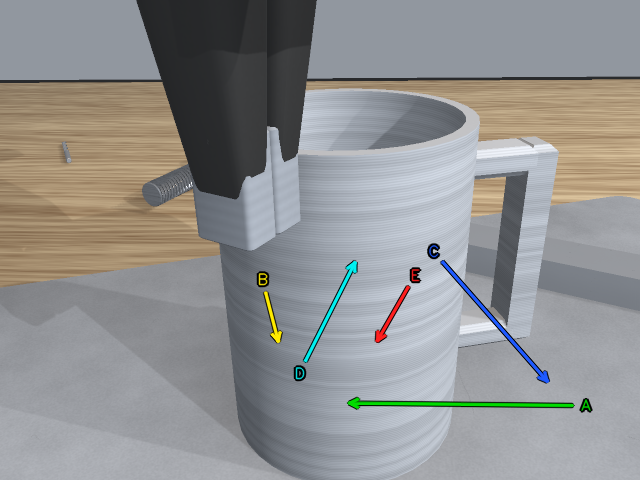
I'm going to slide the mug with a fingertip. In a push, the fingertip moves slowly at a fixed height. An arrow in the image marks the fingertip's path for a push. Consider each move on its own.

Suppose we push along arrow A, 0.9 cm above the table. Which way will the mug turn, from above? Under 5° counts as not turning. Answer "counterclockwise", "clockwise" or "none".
clockwise

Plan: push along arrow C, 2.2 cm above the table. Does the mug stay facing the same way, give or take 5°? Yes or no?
No
